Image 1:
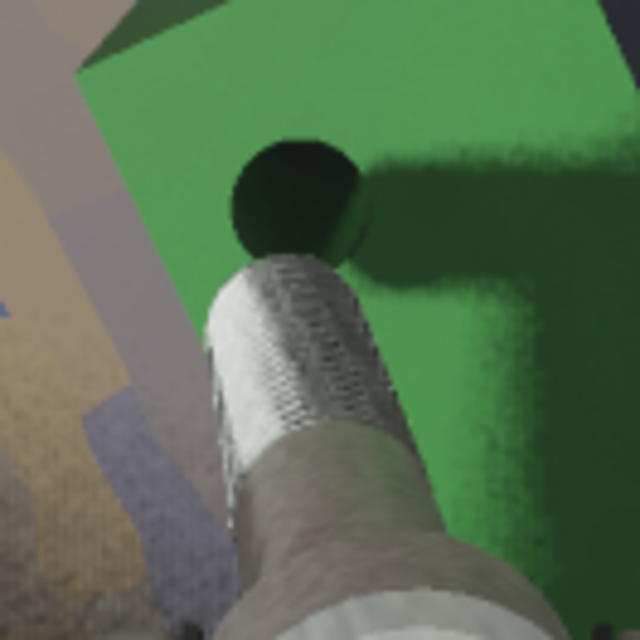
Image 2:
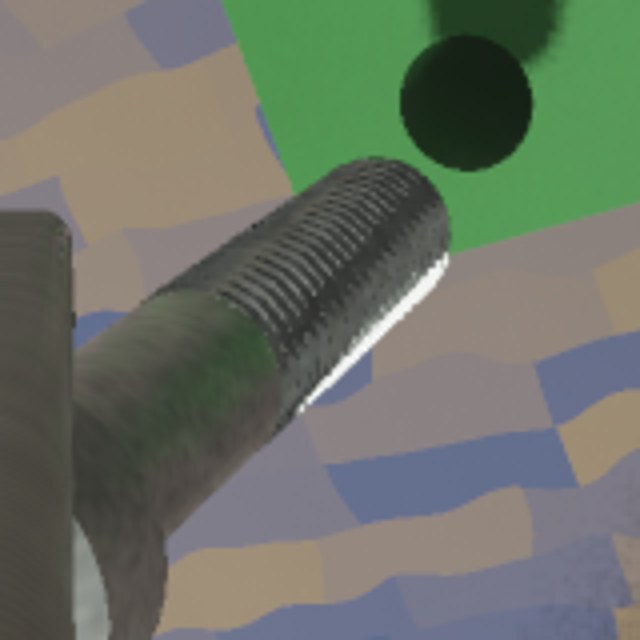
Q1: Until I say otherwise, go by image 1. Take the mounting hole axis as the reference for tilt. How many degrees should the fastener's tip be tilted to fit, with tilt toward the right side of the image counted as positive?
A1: 6.9°
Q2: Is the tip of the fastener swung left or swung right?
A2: It's swung left.
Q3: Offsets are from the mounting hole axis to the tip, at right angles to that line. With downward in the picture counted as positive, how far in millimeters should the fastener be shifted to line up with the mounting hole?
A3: -2.4 mm
